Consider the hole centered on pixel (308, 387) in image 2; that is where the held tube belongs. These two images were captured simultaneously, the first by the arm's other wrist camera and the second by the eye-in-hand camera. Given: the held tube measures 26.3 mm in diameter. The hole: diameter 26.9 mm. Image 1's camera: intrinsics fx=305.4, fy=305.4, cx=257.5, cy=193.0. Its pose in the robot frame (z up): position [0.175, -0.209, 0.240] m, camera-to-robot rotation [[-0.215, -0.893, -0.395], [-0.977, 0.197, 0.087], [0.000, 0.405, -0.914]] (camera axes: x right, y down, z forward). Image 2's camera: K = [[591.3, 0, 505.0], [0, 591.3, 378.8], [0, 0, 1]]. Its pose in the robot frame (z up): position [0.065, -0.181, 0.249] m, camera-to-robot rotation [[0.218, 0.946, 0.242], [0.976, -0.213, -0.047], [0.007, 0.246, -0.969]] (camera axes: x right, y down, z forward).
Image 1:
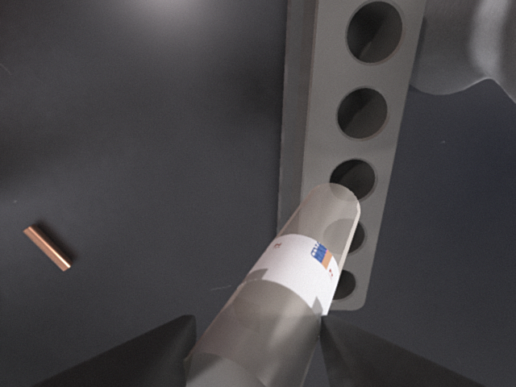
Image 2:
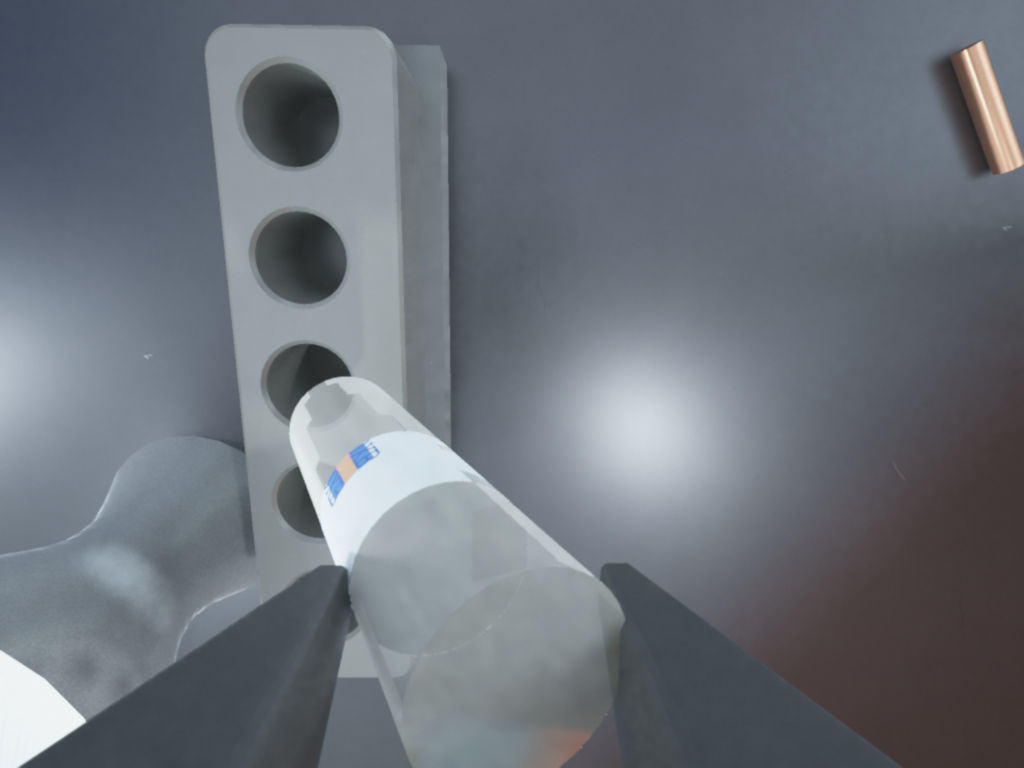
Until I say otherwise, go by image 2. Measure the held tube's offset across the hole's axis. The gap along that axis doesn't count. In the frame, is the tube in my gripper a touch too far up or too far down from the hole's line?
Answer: down
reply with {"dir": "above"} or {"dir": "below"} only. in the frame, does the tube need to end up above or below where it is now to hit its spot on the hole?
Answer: {"dir": "above"}
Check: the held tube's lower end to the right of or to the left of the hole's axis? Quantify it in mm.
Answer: 20.2 mm right
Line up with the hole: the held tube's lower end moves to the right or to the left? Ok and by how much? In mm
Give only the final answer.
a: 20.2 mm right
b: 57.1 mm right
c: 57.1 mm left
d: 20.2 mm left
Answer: d
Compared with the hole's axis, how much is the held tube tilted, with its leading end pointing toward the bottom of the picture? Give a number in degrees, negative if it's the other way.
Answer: 1.3
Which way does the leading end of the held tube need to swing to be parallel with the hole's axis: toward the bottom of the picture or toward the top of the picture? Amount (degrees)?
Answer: 1.3° up
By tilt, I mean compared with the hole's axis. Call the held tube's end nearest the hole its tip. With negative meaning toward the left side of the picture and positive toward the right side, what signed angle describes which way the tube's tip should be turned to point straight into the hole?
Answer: +25.1°
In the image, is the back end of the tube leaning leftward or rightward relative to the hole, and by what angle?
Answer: Rightward, 25.1°
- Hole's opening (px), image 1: [352, 181]
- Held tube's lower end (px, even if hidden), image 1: [332, 207]
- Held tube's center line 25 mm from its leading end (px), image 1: [318, 233]
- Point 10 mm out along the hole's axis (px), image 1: [357, 188]
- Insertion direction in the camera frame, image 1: [0.00, -0.40, 0.91]
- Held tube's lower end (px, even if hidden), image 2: [344, 427]
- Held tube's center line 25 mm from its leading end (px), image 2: [367, 459]
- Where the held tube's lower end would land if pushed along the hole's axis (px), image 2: [374, 389]
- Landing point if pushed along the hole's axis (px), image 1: [318, 180]
